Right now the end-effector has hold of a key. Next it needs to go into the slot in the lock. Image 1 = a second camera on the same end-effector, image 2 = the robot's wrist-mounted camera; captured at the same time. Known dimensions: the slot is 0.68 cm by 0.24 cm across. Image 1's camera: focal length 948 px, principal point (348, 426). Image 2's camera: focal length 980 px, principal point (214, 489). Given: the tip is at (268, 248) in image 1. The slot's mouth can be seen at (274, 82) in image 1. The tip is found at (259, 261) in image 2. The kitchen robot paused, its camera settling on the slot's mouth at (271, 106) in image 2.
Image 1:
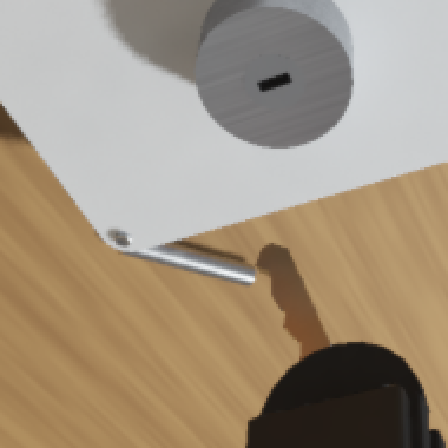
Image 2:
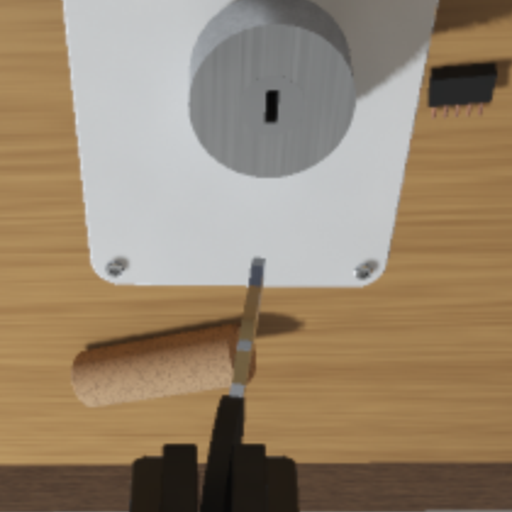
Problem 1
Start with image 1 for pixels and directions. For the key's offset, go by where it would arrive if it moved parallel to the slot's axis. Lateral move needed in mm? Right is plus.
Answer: -1.4 mm

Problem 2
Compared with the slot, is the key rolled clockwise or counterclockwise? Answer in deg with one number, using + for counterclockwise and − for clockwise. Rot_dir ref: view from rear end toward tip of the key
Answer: 0.8

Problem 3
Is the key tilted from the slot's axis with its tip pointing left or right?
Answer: left

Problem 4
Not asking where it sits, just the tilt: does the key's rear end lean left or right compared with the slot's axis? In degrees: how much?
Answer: 19.6 degrees right

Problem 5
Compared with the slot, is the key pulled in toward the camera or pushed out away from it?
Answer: Pushed out

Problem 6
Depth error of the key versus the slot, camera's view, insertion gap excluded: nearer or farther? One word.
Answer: farther
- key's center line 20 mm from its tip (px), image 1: (303, 331)
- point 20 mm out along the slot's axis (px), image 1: (269, 143)
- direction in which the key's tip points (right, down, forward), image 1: [-0.33, -0.78, 0.54]
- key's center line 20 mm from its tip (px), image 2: (241, 370)
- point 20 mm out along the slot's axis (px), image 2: (275, 169)
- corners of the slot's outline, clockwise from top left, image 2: (266, 89), (279, 89), (277, 122), (264, 122)
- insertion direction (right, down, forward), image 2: [0.00, -0.79, 0.61]
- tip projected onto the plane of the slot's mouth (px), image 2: (253, 104)
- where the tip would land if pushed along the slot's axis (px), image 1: (280, 97)

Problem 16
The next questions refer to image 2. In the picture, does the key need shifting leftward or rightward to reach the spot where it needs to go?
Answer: It needs shifting rightward.

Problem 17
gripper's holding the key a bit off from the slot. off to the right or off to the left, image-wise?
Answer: to the left

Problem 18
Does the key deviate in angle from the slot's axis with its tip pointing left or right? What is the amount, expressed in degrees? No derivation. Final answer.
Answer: 10.7 degrees right

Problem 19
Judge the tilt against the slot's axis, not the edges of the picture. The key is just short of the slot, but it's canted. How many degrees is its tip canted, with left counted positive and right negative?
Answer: -10.7°
